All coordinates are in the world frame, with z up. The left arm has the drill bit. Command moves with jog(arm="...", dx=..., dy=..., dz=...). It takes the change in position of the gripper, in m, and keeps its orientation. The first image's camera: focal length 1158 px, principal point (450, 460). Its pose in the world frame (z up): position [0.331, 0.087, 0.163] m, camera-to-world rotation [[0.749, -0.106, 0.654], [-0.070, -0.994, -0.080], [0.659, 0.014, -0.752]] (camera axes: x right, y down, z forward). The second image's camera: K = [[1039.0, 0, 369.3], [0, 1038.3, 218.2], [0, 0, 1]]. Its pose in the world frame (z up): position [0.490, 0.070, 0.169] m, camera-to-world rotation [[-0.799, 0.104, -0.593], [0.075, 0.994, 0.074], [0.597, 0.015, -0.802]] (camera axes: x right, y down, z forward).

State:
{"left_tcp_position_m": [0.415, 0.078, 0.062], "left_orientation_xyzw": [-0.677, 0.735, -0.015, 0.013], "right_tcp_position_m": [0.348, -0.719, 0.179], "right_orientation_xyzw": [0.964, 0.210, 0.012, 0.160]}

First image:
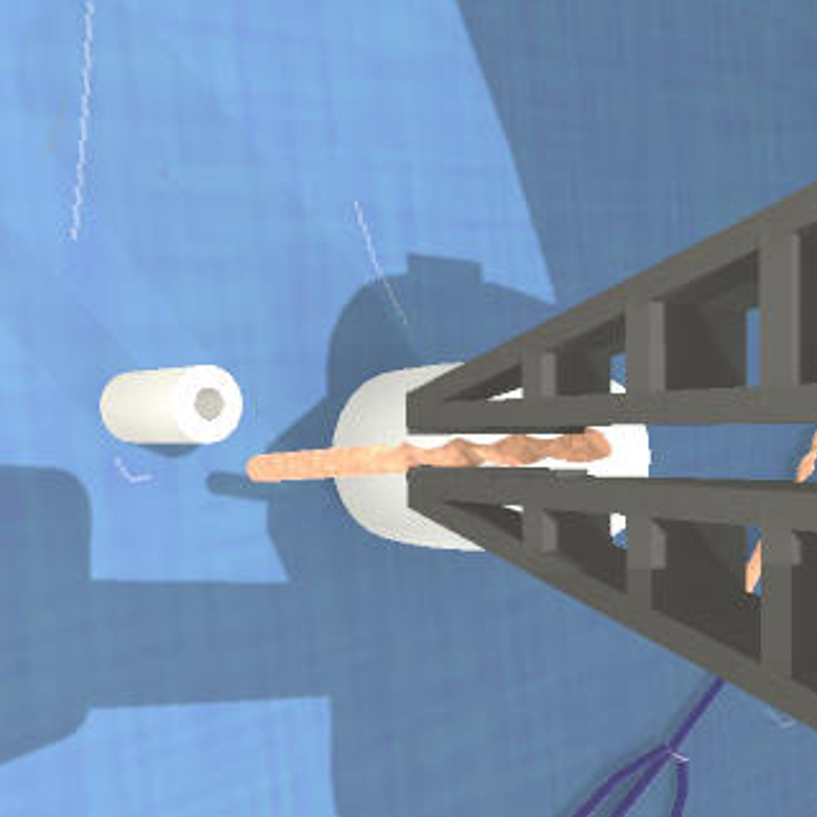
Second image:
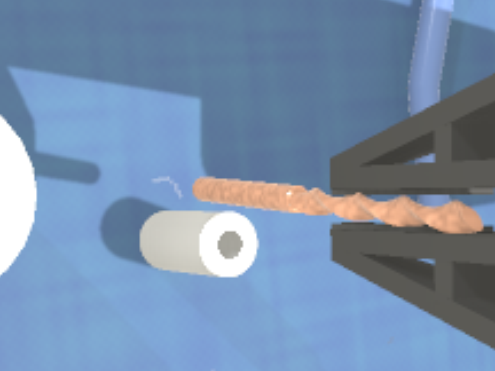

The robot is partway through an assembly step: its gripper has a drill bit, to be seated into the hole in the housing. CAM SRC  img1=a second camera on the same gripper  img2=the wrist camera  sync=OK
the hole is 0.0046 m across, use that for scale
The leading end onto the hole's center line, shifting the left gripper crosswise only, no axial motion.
jog(arm="left", dx=-0.005, dy=0.009, dz=0.000)

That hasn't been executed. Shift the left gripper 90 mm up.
jog(arm="left", dx=0.000, dy=0.000, dz=0.090)
